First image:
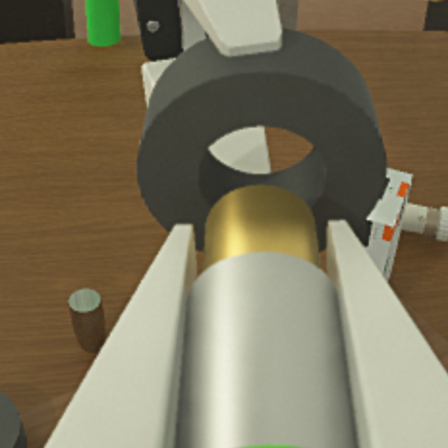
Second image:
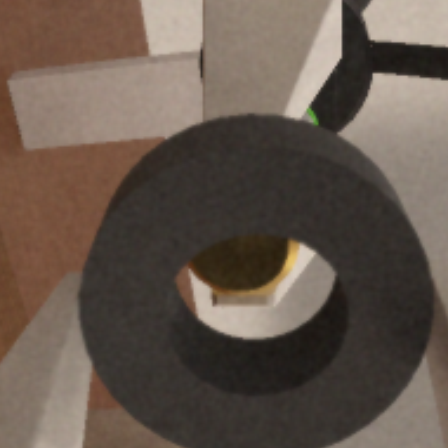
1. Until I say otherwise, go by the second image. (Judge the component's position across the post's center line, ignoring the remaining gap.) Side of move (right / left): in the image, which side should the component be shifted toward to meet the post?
Left

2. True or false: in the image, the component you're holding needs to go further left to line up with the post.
True

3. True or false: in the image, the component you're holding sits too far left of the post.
False

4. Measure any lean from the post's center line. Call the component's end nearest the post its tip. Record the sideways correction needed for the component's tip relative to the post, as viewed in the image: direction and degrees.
Right, 6°

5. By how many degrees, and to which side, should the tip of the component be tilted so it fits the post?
6° to the right

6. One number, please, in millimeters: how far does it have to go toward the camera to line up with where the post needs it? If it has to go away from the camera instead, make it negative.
-1.8 mm

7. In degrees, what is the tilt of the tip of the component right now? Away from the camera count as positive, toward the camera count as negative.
+2°

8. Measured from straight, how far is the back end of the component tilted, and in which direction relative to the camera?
2°, toward the camera
